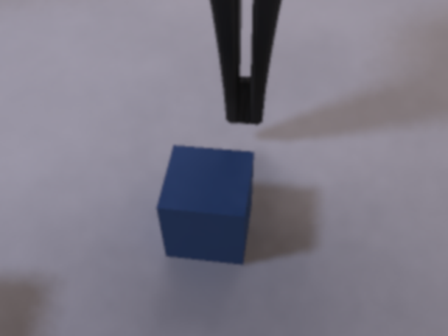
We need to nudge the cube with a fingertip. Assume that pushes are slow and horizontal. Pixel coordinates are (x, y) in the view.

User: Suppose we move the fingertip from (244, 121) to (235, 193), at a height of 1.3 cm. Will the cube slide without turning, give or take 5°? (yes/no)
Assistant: no
